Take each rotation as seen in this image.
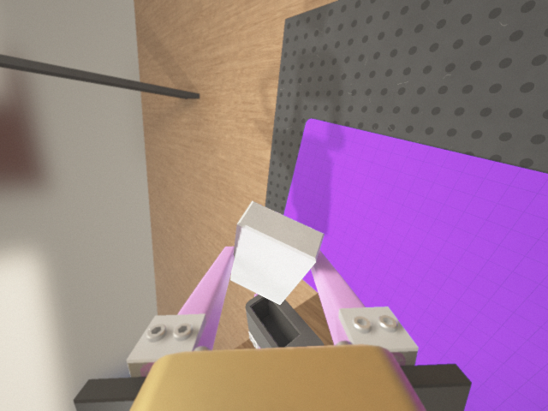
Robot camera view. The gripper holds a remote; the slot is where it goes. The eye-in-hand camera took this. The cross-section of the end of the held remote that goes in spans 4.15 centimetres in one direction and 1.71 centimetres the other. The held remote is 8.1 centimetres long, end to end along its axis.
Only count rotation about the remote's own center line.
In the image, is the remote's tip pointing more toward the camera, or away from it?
Away
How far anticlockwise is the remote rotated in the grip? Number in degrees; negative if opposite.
-25
